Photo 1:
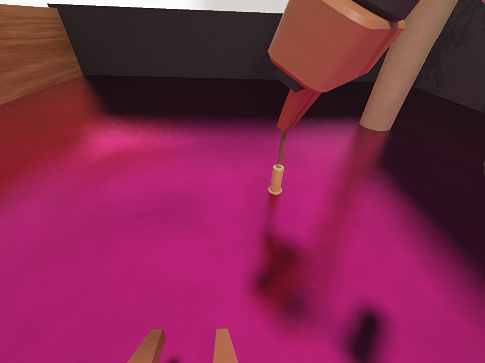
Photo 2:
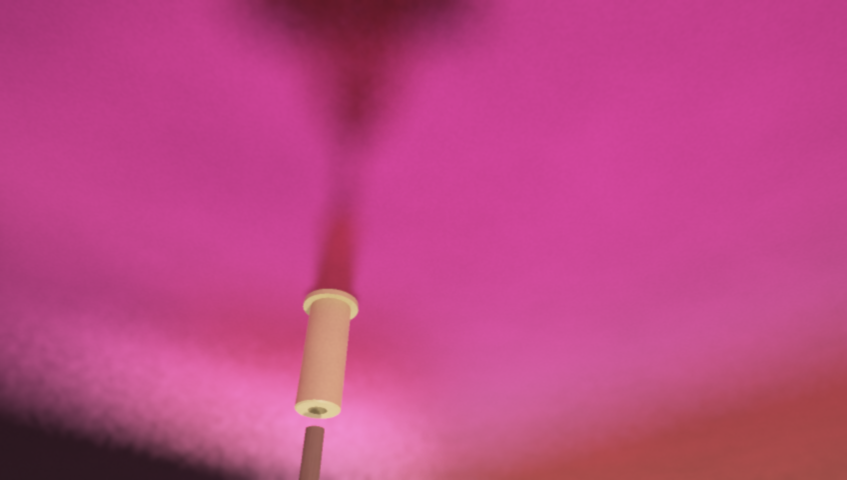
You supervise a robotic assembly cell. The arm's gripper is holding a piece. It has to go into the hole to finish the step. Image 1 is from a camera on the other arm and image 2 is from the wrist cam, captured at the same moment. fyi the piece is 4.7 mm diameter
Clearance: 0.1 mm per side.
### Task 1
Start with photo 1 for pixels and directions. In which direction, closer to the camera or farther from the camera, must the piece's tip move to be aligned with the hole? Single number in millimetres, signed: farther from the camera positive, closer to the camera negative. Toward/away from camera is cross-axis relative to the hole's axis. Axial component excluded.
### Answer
0.0

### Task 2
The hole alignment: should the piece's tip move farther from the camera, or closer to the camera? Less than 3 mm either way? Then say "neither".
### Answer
neither
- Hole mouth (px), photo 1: (278, 167)
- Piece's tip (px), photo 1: (279, 163)
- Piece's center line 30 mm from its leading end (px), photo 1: (283, 136)
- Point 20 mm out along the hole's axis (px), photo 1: (281, 150)
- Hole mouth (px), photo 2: (317, 410)
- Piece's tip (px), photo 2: (315, 429)
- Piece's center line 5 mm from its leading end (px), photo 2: (312, 449)
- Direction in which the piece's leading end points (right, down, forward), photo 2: [-0.01, -0.77, 0.63]
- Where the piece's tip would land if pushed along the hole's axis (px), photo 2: (317, 410)
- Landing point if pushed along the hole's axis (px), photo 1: (278, 167)
